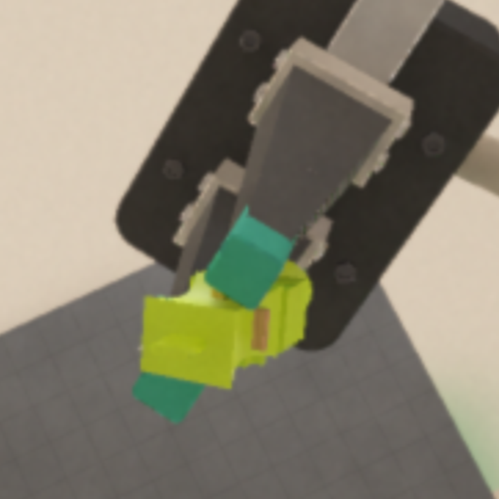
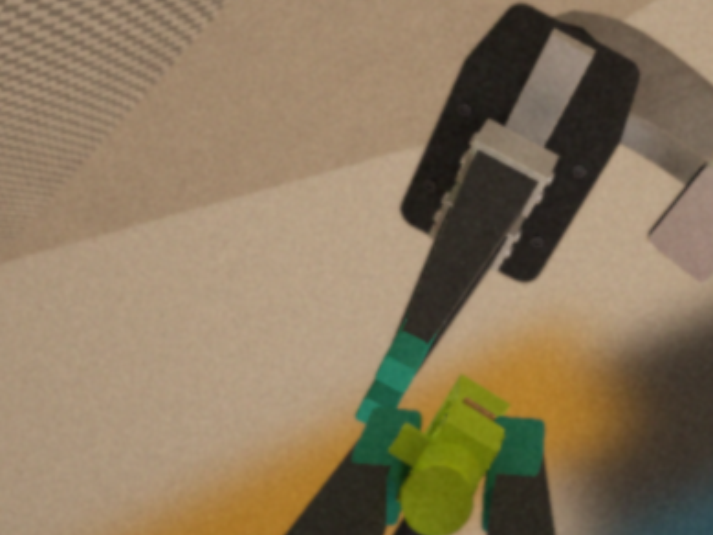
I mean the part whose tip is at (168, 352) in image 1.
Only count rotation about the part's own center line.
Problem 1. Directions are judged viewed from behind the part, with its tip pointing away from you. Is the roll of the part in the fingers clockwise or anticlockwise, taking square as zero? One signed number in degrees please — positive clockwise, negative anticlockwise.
28

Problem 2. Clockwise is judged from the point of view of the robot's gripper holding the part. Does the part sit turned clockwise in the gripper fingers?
yes

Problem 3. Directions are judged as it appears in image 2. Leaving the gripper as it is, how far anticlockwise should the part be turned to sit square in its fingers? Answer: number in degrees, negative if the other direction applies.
28
